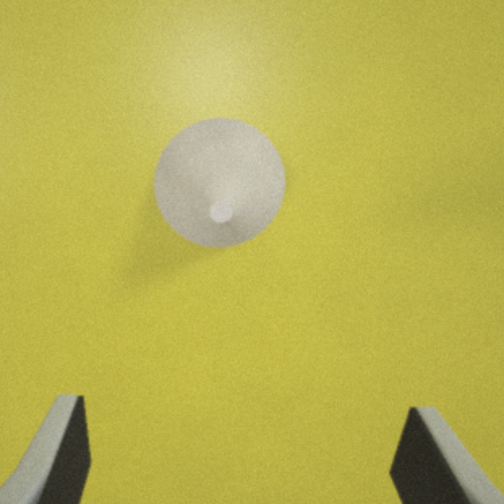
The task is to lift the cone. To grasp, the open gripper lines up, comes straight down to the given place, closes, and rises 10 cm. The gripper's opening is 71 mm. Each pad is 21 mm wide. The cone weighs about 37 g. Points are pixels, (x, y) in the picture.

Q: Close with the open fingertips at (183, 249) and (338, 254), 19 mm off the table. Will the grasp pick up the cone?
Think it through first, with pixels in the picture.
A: Way in: clear.
The fingers overlap it by 4 mm from their tips.
They only catch its edge, so the first finger pushes it aside.
Answer: No
